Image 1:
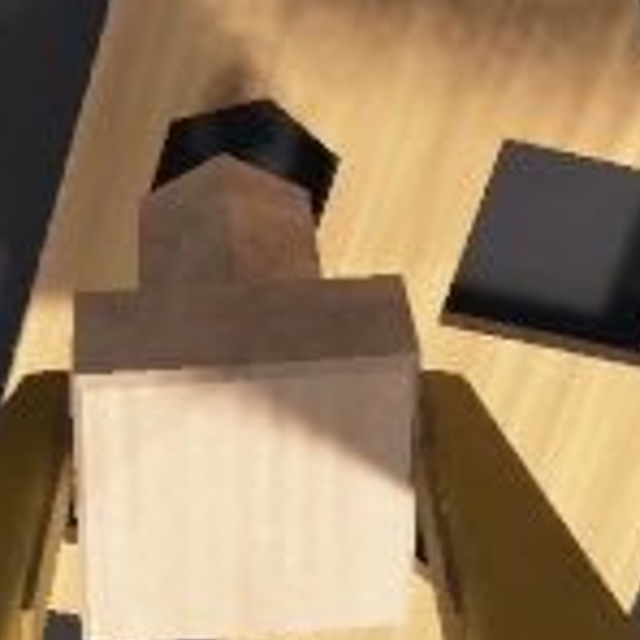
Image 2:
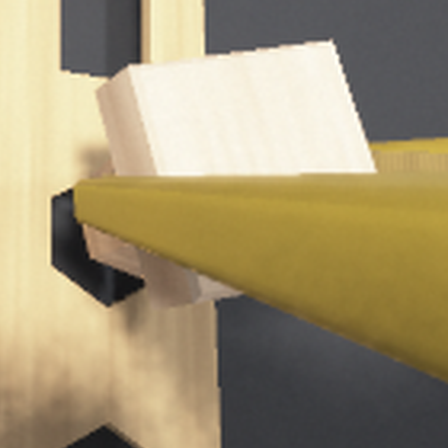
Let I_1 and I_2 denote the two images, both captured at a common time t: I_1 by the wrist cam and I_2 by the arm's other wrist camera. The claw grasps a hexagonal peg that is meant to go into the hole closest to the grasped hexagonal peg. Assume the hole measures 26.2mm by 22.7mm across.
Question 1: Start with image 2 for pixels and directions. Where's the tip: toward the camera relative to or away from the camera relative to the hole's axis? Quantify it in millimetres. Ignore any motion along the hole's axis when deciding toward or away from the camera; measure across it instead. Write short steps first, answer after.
Image 2: tip at (131, 217), hole at (107, 238)
Image 1: tip at (222, 230), hole at (242, 182)
Let g be the gap along the axis, d the offset away from image 2's camera, and s the offset downward in image 2
s ≈ -2.3 mm
In image 2 it looks 5.4 mm out along the axis: 0.52 g + 0.85 d + 0.01 s = 5.4
In image 1 it looks -2.7 mm across the axis (right is positive): -0.99 d - 0.11 s = -2.7
Solving: g = 5.6 mm, d = 3.0 mm
=> 3.0 mm away
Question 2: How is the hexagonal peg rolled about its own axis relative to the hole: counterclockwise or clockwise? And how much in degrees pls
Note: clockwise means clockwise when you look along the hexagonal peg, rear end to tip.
15° counterclockwise
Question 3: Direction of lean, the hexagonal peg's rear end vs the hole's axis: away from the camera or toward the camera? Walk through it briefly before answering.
Tip at (131, 217)
30 mm back along its center line: (226, 180)
If it were straight, that would be at (237, 181)
The difference has a component of 9.5 px toward the camera
At about 5.45 px/mm, that's 9.5 / 5.45 = 1.7 mm
Its rear end leans asin(1.7 / 30) = 3° that way, so its tip points away from the camera
=> toward
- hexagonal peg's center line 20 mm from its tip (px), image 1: (233, 350)
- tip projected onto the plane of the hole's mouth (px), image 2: (115, 222)
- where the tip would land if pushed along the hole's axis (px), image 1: (222, 200)
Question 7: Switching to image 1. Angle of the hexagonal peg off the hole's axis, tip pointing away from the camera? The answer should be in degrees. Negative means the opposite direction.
-1
